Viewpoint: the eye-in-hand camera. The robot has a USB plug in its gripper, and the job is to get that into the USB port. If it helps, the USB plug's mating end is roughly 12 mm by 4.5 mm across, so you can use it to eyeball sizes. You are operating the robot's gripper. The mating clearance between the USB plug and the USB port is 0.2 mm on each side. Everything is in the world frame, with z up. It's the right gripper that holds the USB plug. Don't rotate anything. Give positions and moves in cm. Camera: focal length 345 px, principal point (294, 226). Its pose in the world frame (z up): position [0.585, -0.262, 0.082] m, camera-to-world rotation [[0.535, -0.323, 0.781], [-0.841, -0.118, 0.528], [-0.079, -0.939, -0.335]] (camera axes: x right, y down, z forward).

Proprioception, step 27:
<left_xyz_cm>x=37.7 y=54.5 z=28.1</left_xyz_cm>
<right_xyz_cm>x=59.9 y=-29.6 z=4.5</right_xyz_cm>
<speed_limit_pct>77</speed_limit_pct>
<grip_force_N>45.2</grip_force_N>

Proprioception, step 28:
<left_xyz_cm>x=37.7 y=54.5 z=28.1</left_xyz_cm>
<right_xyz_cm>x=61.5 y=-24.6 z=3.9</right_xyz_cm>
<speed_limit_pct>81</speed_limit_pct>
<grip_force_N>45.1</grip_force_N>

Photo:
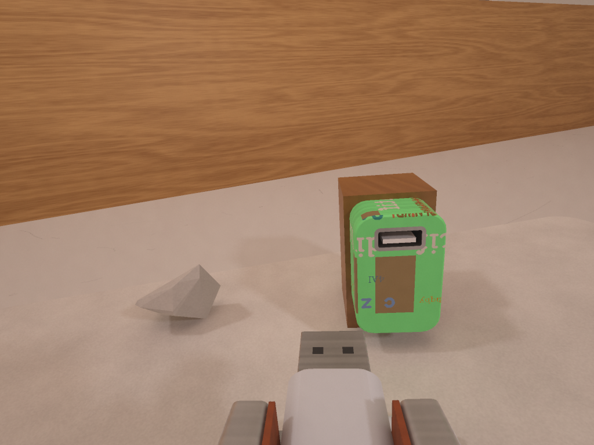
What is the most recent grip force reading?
45.1 N
